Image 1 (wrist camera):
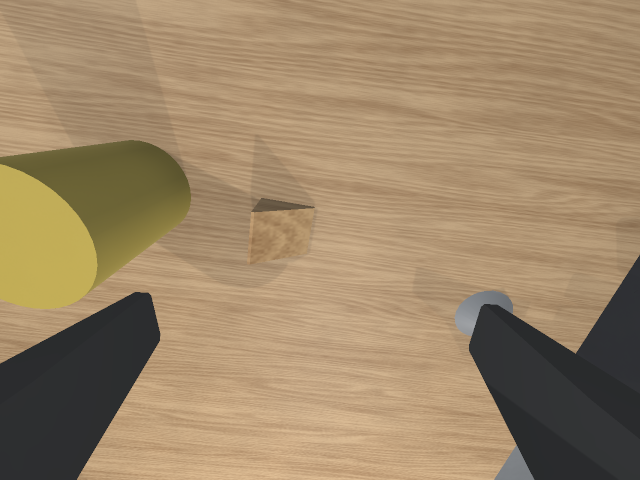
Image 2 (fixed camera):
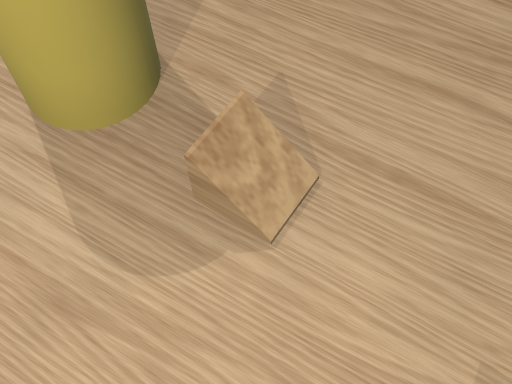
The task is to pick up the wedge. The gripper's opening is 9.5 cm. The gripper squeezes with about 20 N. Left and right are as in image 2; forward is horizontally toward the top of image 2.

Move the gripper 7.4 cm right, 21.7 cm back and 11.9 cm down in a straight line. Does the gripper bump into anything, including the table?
No.
